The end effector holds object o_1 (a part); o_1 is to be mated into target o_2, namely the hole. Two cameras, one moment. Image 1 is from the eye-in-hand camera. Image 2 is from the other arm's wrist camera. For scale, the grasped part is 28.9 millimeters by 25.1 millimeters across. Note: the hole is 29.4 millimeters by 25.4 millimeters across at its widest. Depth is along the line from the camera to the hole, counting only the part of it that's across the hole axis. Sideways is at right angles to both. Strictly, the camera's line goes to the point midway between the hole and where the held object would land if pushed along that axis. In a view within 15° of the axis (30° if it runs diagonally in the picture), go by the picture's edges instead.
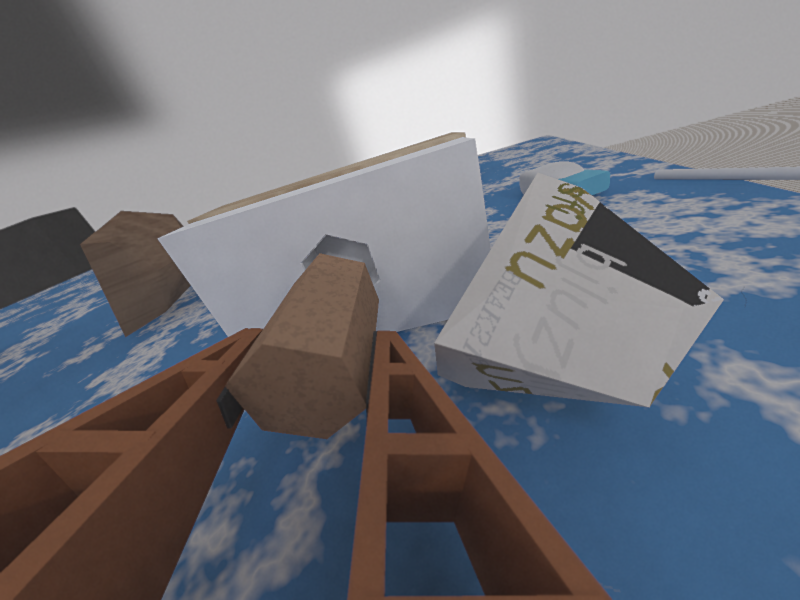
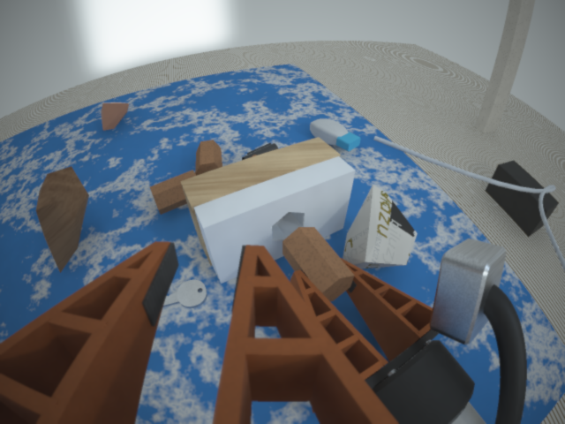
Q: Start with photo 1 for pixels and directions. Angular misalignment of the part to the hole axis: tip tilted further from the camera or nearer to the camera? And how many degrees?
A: 0 degrees

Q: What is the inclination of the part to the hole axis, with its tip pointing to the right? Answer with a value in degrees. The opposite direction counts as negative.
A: 0

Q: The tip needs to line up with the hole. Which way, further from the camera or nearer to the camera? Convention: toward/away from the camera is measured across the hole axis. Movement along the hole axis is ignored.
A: nearer

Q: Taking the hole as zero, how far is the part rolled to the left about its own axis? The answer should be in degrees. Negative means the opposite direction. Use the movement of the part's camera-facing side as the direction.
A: +1

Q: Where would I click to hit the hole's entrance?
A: x=341, y=271

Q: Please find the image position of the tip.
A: x=337, y=291

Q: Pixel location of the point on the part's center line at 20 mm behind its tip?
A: x=324, y=325

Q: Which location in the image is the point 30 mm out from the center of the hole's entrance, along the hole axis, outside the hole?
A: x=324, y=315

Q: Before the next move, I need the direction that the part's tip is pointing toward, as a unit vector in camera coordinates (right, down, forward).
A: [-0.01, -0.49, 0.87]

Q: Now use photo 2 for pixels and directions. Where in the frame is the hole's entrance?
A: x=288, y=226

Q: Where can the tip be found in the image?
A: x=298, y=240

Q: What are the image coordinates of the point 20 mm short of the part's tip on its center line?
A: x=314, y=261

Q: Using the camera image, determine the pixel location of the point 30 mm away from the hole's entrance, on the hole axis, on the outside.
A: x=311, y=256

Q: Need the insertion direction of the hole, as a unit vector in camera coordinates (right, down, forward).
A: [-0.49, -0.62, 0.61]

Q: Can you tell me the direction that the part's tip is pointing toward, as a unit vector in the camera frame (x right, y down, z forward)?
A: [-0.48, -0.62, 0.61]

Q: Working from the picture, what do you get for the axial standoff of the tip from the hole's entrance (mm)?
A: 13.4

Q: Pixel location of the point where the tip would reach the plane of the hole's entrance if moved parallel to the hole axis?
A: x=288, y=227

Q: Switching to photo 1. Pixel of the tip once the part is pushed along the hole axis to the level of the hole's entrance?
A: x=343, y=274

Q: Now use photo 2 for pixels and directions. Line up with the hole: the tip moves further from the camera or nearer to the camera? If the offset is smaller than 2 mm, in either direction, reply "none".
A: none
